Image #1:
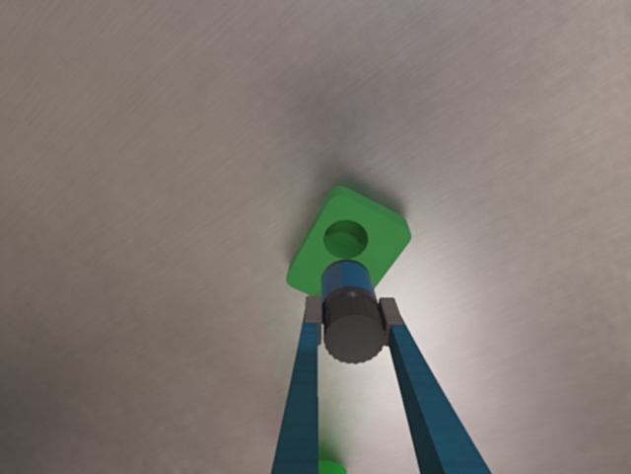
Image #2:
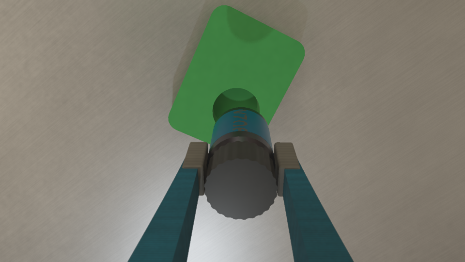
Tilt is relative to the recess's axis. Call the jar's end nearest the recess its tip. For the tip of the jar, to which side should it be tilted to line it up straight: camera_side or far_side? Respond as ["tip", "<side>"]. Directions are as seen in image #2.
["tip", "far_side"]
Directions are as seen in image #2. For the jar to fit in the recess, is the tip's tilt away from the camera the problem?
No
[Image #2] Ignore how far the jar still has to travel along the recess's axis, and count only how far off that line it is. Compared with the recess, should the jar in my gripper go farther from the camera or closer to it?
It should go farther from the camera.
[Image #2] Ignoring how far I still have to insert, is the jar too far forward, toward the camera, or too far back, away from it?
It's too far forward.
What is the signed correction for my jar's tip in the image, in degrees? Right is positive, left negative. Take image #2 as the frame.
-5.1°
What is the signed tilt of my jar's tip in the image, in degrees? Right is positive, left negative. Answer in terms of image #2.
5.1°
